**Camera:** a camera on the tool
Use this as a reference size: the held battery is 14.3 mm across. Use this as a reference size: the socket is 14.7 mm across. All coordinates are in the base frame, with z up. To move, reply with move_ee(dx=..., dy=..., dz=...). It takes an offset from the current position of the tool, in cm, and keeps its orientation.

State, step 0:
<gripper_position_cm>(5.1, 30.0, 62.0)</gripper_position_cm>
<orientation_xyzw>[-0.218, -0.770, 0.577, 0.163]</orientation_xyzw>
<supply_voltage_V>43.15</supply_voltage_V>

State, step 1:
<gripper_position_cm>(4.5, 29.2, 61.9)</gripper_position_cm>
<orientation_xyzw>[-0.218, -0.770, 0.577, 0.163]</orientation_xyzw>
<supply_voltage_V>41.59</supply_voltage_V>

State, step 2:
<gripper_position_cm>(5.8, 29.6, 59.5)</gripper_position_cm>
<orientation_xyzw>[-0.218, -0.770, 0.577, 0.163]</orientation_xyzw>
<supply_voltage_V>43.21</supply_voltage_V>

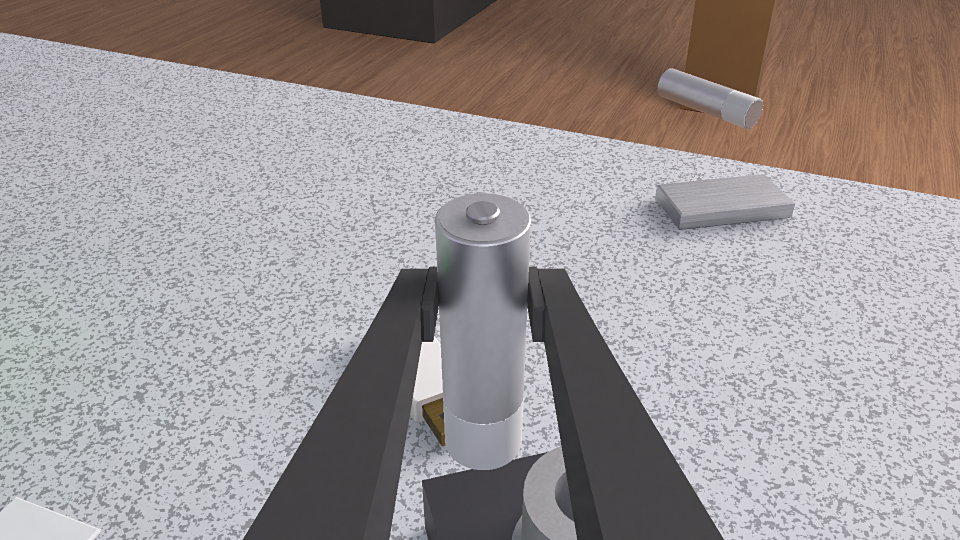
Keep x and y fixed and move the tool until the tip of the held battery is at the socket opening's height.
move_ee(dx=0.0, dy=0.0, dz=-0.7)

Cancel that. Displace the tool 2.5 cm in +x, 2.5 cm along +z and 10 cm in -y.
move_ee(dx=2.5, dy=-10.0, dz=2.5)

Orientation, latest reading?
[-0.218, -0.770, 0.577, 0.163]

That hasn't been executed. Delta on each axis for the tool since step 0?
(0.7, -0.4, -2.5)
